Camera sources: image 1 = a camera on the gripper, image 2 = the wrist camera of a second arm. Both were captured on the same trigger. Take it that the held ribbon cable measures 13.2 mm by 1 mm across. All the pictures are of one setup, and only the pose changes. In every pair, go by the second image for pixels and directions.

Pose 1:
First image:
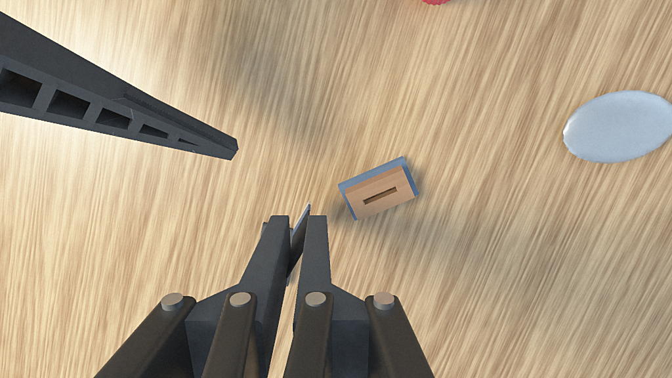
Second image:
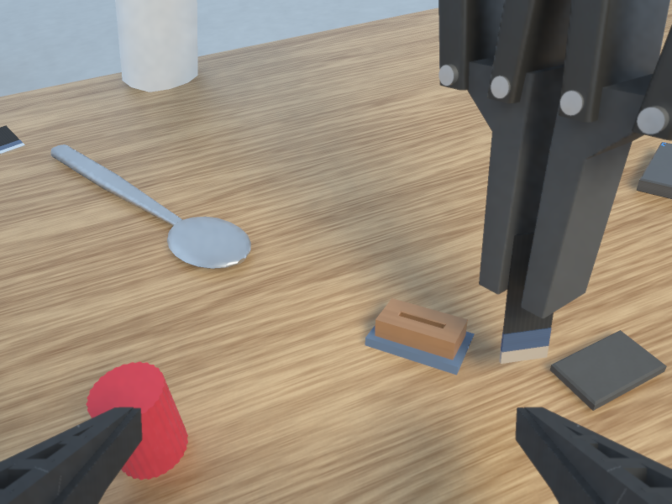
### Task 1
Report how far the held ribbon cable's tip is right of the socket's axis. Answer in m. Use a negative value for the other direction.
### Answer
0.0299
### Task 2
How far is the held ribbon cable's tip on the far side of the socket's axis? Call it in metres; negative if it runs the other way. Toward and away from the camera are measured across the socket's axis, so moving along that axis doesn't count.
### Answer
-0.0130
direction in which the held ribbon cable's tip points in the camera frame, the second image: [0.06, 0.87, 0.49]

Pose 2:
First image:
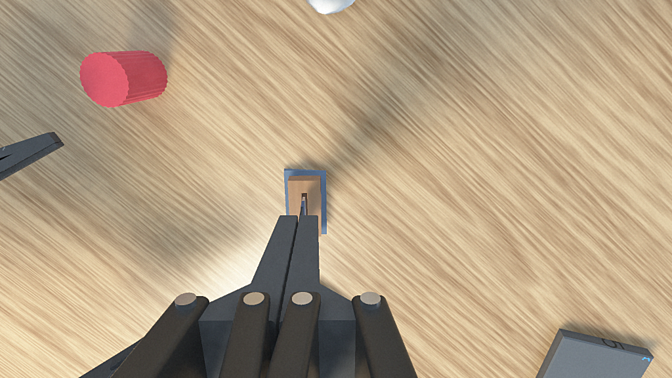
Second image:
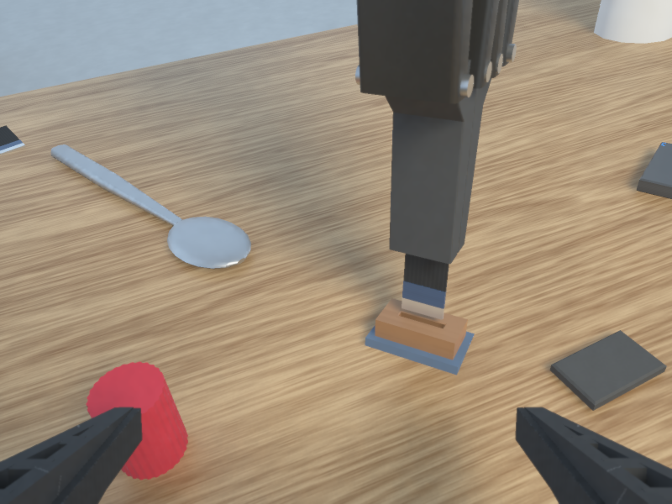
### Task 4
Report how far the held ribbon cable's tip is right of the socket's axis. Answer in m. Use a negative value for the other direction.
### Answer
0.0000
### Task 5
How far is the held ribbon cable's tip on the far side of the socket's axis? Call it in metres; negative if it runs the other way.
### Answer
0.0000
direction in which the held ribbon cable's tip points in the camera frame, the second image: [0.01, 0.87, 0.49]

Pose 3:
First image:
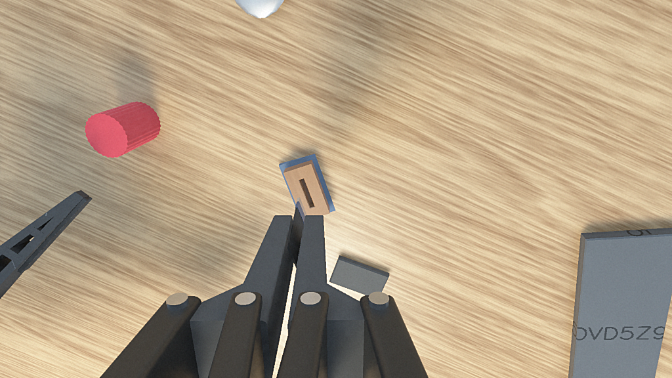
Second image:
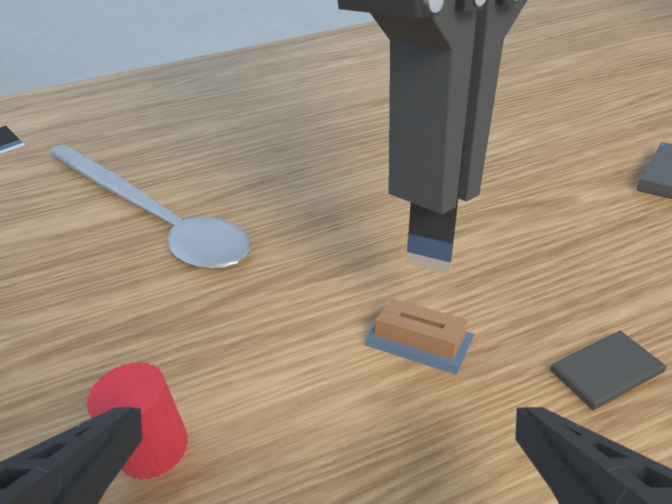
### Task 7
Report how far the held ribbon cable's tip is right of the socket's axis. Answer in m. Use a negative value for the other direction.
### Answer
0.0005
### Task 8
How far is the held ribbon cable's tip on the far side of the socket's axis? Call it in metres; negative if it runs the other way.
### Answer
-0.0002
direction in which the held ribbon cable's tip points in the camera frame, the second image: [0.00, 0.87, 0.49]

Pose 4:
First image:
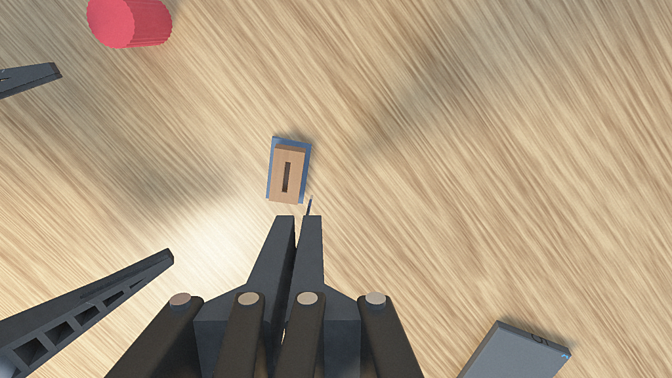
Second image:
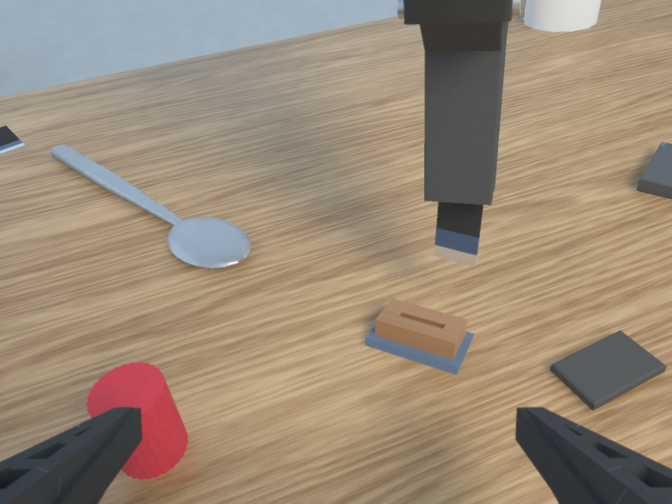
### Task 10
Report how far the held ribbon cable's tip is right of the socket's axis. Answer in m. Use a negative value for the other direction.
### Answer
0.0082
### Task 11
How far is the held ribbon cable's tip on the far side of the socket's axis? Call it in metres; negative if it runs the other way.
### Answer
0.0103
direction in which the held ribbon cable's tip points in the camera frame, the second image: [0.03, 0.84, 0.54]

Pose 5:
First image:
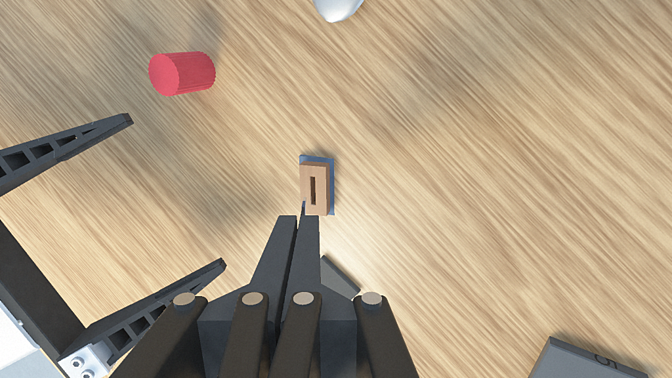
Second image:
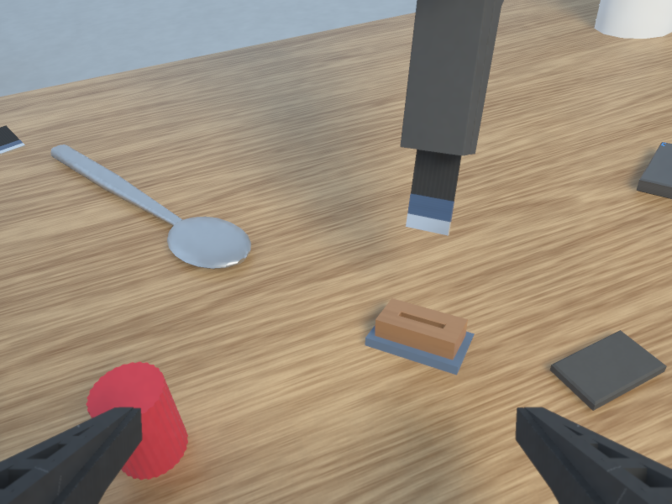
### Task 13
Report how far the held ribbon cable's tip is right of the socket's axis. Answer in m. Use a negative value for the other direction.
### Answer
-0.0006
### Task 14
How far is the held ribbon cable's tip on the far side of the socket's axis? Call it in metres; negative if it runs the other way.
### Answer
0.0061
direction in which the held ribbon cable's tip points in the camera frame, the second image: [-0.10, 0.96, 0.27]
